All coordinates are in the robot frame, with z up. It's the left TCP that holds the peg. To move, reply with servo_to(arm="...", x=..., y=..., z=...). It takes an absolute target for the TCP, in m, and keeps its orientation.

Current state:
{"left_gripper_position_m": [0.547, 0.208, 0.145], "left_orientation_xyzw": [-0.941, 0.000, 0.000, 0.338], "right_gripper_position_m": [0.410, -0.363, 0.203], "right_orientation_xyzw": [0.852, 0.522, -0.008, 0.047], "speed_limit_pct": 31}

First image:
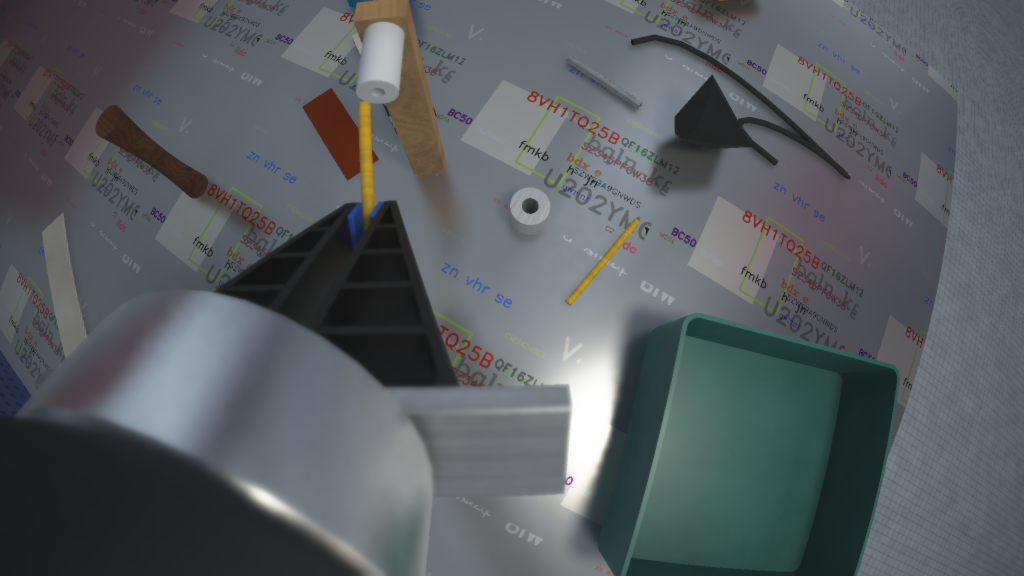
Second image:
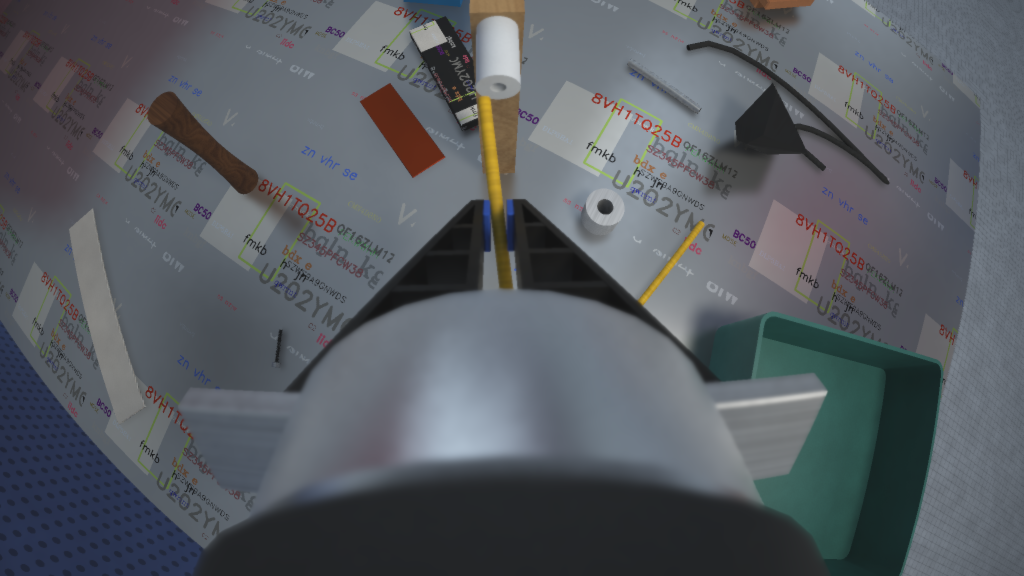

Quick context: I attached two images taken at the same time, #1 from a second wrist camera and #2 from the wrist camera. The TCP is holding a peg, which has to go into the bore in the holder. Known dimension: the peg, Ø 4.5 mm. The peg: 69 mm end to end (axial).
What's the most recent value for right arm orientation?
[0.852, 0.522, -0.008, 0.047]
